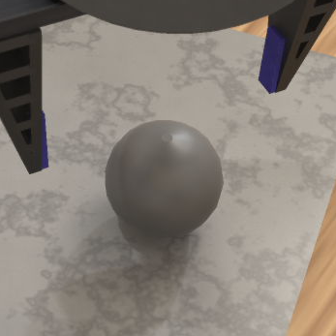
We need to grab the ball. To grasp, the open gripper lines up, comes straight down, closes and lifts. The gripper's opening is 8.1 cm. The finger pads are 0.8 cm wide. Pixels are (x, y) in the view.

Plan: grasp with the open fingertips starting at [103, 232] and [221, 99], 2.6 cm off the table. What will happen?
It's held firmly, and lifts cleanly.
